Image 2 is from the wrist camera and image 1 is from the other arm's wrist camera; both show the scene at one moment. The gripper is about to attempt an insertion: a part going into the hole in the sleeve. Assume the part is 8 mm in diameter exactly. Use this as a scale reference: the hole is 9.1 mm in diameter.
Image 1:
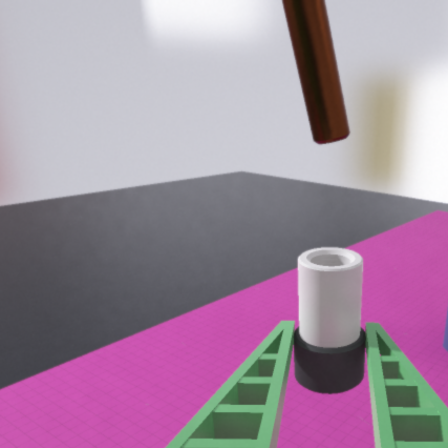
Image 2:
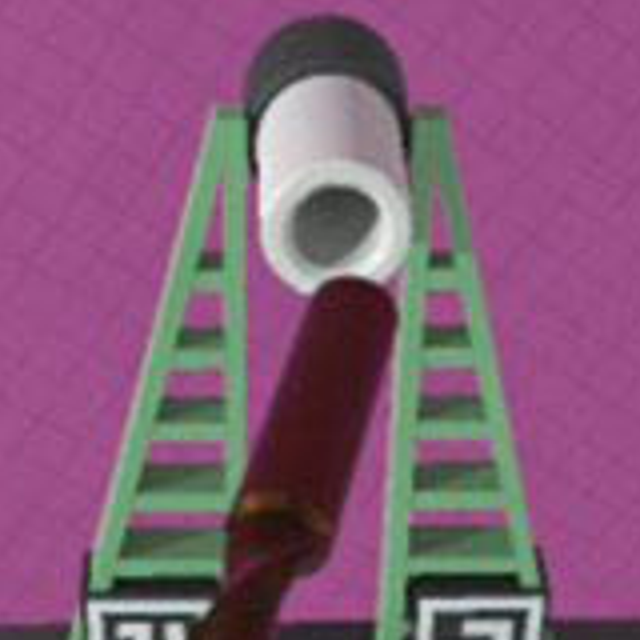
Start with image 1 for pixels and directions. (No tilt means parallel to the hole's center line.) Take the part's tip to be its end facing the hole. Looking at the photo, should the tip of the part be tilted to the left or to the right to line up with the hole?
To the left.

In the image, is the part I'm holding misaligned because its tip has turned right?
Yes

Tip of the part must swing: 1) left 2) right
1

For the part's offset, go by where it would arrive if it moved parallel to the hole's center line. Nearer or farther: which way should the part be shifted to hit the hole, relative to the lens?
Nearer

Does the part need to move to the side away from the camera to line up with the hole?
No

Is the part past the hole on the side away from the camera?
Yes
